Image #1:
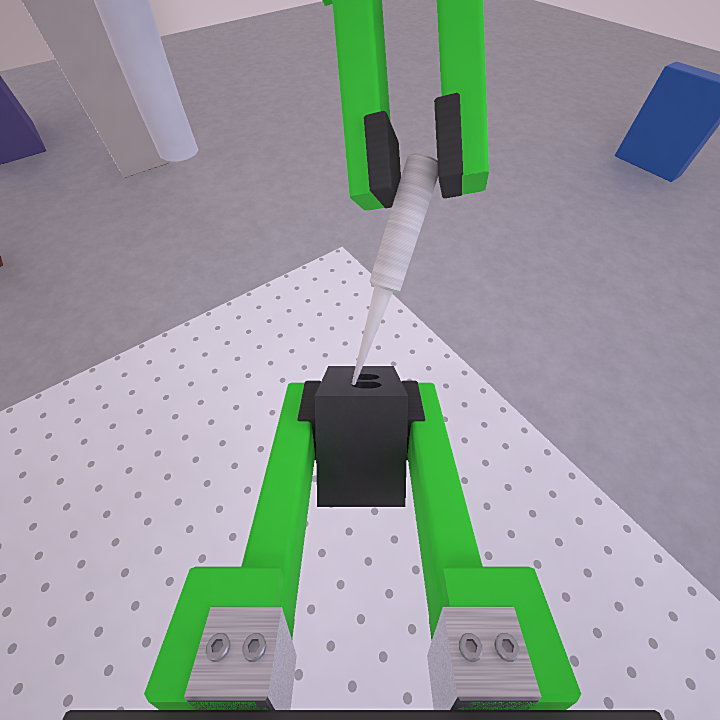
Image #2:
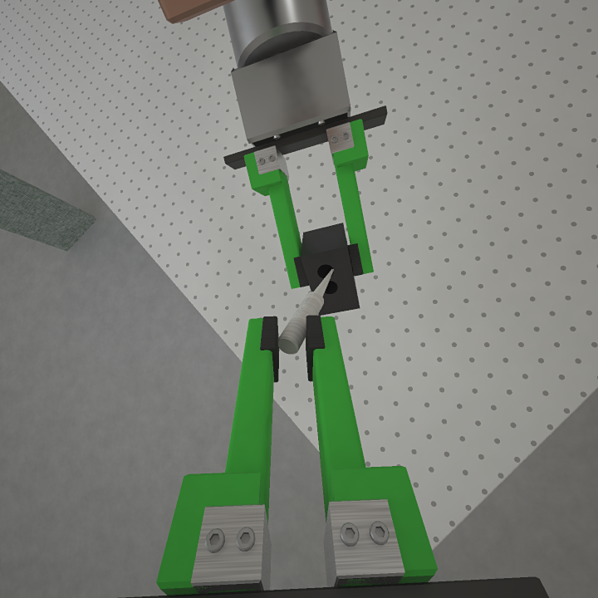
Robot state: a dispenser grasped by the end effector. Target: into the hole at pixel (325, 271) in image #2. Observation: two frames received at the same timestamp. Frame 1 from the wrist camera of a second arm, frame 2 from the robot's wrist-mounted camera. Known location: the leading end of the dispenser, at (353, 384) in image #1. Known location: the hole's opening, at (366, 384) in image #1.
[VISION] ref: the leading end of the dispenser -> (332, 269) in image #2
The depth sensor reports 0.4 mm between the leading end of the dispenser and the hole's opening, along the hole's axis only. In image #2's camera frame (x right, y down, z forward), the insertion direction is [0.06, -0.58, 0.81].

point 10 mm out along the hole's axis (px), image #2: (325, 278)
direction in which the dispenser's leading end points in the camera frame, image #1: [-0.29, 0.92, 0.26]
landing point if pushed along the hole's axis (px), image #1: (353, 385)
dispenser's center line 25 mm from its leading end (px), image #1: (371, 329)
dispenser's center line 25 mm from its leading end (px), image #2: (322, 286)
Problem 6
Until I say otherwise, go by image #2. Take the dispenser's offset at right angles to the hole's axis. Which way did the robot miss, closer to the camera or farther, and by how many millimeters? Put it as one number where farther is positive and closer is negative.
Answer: -1.5 mm
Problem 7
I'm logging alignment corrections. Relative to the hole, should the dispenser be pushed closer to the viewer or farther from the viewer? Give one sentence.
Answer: It should be pushed farther from the viewer.
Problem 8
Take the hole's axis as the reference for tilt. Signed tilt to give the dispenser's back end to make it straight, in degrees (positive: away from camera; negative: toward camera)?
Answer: +2°
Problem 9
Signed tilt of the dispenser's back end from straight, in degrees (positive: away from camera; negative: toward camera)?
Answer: -2°
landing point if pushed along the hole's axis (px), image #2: (332, 269)
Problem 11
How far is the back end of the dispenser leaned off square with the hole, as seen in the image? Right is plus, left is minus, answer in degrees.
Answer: -18°
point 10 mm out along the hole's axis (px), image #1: (366, 361)
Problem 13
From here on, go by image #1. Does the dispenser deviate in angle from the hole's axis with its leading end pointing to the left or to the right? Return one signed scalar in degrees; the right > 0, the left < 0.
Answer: -17
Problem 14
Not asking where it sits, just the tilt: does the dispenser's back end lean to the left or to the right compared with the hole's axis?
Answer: right
